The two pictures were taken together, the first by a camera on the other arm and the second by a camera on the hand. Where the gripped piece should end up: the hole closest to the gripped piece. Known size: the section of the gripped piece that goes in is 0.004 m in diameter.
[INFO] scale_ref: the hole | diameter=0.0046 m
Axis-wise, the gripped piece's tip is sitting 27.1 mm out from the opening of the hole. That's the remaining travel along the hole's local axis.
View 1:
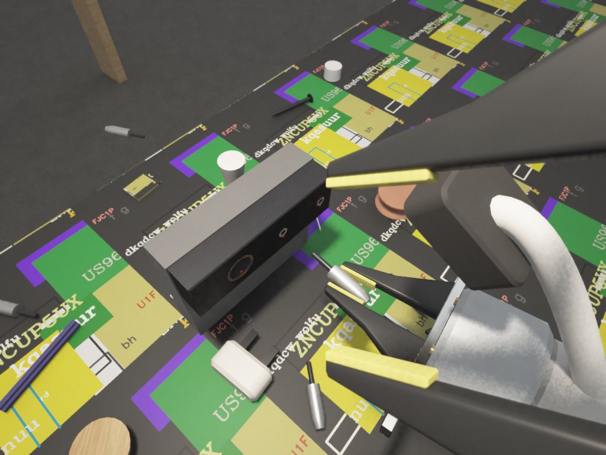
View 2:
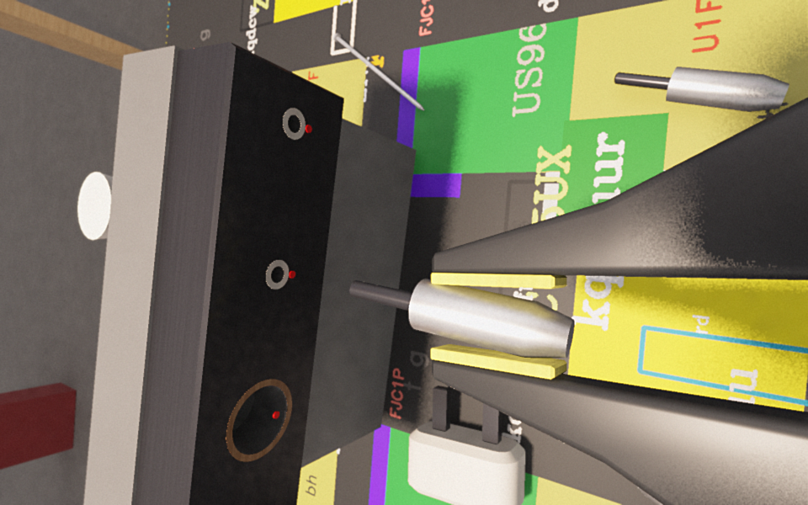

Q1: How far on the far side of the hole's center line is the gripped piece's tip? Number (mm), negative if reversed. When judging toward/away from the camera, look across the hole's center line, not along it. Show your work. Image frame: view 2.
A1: View 2: tip at [352, 288], hole at [277, 274]
View 1: tip at [312, 253], hole at [283, 232]
Let g be the gap along the axis, d the offset away from view 2's camera, and s the offset downward in view 2
s ≈ -0.8 mm
In view 2 it looks 17.1 mm out along the axis: 0.69 g + 0.73 d = 17.1
In view 1 it looks 24.3 mm out along the axis: 0.92 g + 0.33 d - 0.23 s = 24.3
Solving: g = 26.9 mm, d = -2.0 mm
Answer: -2.0

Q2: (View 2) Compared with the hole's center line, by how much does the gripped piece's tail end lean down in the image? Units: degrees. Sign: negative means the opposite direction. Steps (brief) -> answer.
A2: Tip at [352, 288]
30 mm back along its center line: [474, 316]
If it were straight, that would be at [471, 314]
The difference has a component of 1.5 px down in the image
At about 5.06 px/mm, that's 1.5 / 5.06 = 0.3 mm
Its tail end leans asin(0.3 / 30) = 1° that way, so its tip points up in the image
Answer: 1

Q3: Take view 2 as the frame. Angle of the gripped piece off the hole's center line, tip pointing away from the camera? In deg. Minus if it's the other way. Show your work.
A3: If it were straight, the gripped piece would be seen about 53° from end-on
It's seen about 56° from end-on
Its tail end leans 56 - 53 = 3° away from the camera, so its tip points towards the camera
Answer: -3

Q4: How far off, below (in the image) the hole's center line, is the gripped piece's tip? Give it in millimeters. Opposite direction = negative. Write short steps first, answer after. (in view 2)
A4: Tip at [352, 288], hole at [277, 274]
Gap along the axis ≈ 27.1 mm
Pushed straight in, it lands at [272, 270]
Its miss has a component of 3.0 px up in the image
Scale that way ≈ 3.8 px/mm
Offset = 3.0 / 3.8 = 0.8 mm
Answer: -0.8
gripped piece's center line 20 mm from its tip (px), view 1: [334, 272]
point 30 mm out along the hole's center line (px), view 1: [314, 258]
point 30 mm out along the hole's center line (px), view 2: [367, 294]
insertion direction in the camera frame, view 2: [-0.84, -0.14, 0.53]
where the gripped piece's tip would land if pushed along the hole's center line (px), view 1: [284, 230]

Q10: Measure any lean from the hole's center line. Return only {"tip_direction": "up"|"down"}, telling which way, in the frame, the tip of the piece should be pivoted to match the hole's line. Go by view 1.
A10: {"tip_direction": "down"}
